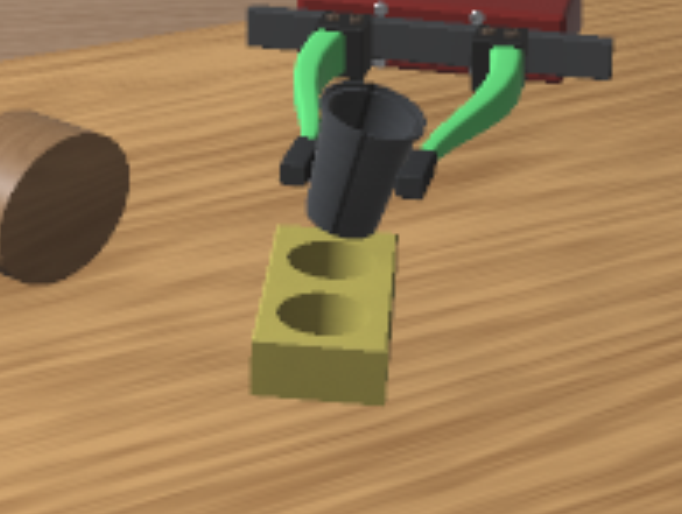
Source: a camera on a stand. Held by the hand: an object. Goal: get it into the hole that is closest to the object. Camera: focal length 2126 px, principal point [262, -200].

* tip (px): [341, 216]
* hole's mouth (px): [332, 259]
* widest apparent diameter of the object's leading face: 75 px
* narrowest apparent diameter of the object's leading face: 40 px
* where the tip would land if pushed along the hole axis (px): [340, 244]
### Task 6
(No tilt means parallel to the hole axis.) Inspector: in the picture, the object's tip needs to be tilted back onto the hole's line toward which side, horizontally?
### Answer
Right
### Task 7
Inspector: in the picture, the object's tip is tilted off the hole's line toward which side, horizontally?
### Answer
Left
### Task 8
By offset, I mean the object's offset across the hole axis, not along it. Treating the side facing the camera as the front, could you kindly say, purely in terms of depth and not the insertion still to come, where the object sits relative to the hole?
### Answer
Behind it
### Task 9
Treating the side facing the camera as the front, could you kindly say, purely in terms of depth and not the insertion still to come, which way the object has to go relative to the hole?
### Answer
Toward the front
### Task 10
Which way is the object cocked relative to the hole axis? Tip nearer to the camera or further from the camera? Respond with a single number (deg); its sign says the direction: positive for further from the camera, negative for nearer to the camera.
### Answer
+9
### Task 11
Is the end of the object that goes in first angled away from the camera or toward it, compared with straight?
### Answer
away
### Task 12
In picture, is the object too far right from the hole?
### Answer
Yes
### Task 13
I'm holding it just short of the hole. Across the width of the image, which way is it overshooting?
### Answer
To the right.
